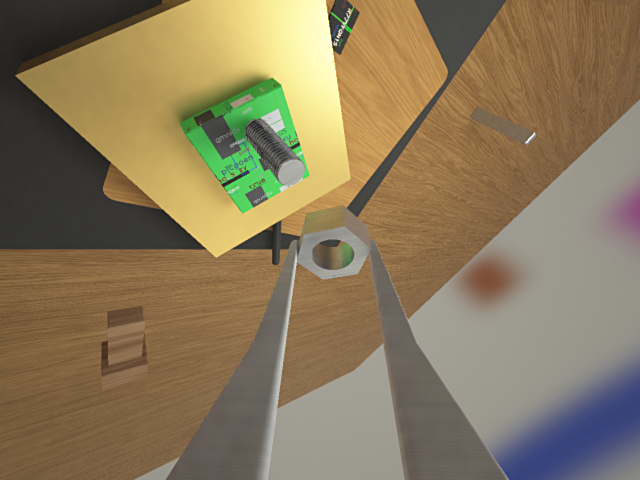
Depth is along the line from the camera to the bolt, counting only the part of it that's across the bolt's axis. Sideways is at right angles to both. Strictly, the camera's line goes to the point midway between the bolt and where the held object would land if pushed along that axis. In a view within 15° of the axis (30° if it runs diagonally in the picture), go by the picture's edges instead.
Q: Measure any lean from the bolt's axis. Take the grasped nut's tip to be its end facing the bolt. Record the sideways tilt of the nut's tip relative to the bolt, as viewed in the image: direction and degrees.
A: Right, 22.8°

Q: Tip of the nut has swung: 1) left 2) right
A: 2

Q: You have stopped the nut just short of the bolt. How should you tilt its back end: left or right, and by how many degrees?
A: Right, 22.8°

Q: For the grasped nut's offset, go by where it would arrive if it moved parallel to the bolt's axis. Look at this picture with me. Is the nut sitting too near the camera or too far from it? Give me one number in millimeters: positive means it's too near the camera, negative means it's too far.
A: -6.0 mm

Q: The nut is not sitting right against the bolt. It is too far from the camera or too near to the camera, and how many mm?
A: Too far from the camera, by 6.0 mm.

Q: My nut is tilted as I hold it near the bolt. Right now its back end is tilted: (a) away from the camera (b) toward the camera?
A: b

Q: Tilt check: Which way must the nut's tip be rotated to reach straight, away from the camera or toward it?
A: The tip must be rotated 24.0° toward the camera.
